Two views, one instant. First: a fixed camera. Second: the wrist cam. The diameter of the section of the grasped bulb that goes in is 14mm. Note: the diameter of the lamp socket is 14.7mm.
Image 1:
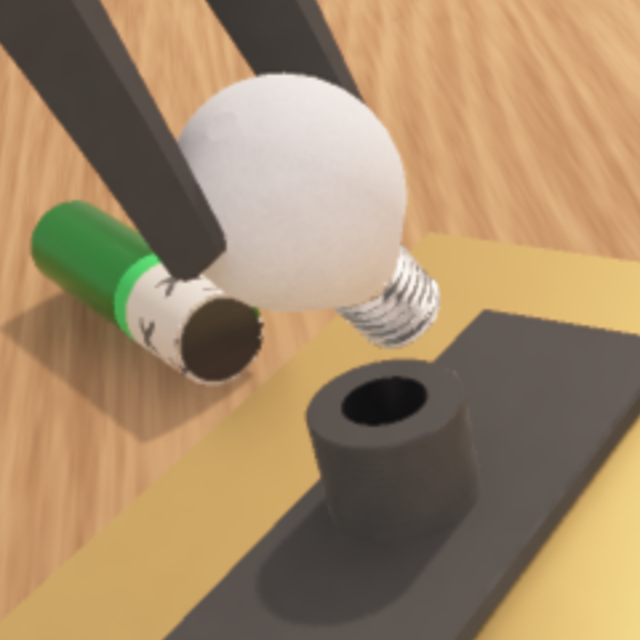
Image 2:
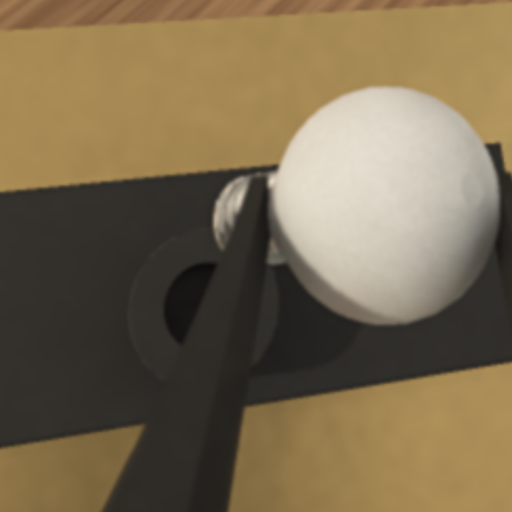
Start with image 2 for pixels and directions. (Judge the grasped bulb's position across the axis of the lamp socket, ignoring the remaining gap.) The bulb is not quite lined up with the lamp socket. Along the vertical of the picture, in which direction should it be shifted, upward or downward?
Downward

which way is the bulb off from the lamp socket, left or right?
right

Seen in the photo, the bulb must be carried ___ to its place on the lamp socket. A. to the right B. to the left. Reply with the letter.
B

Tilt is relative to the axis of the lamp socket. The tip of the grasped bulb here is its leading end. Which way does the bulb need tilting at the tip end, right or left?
Right
